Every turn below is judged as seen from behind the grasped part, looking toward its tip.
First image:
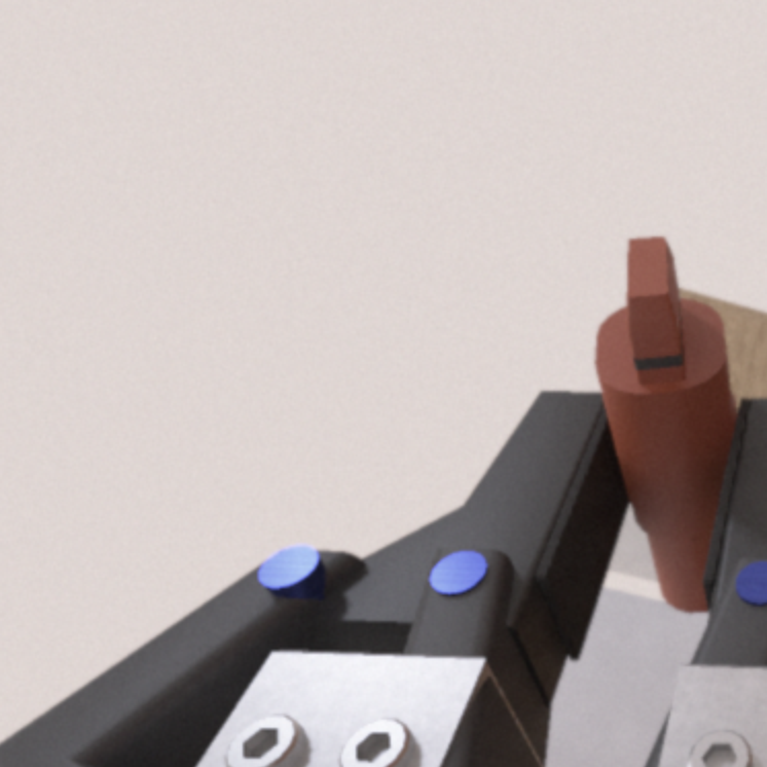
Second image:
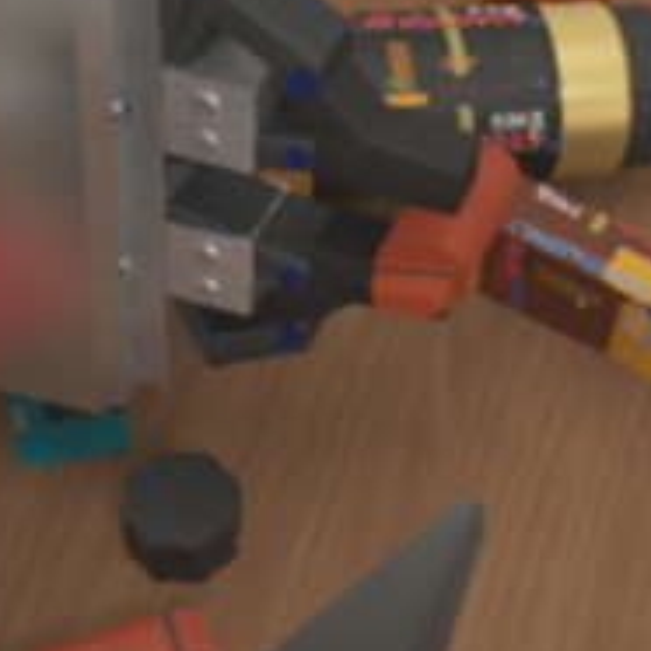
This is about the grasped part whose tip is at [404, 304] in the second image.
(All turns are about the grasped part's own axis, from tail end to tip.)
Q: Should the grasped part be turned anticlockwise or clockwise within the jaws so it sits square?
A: anticlockwise

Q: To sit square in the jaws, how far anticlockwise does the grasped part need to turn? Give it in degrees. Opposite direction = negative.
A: 13
